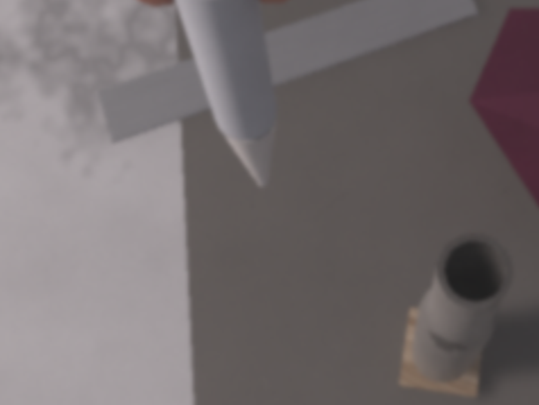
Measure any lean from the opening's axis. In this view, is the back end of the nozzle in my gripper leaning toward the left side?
No
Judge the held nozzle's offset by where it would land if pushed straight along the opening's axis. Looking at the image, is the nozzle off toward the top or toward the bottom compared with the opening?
It's off toward the top of the image.
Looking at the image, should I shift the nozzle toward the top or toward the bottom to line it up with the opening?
Shift it toward the bottom of the image.
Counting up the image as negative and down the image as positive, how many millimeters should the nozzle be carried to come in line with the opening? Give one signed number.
+15.9 mm
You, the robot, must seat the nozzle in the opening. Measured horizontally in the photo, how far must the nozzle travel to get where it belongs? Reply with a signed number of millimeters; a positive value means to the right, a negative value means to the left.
+38.3 mm
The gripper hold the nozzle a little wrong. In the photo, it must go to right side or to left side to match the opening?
Right side
